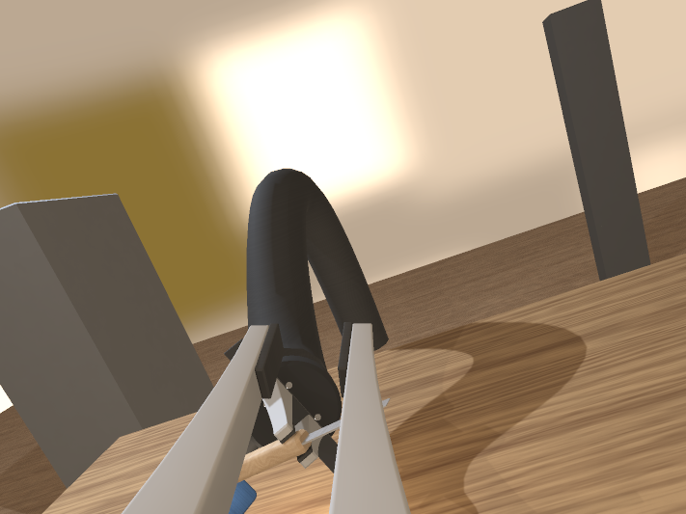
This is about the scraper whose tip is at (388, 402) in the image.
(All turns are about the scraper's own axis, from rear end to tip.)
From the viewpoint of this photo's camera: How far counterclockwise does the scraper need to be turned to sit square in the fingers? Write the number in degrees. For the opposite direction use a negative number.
8

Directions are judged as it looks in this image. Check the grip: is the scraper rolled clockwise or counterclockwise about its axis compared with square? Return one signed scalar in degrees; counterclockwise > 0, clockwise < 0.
-8
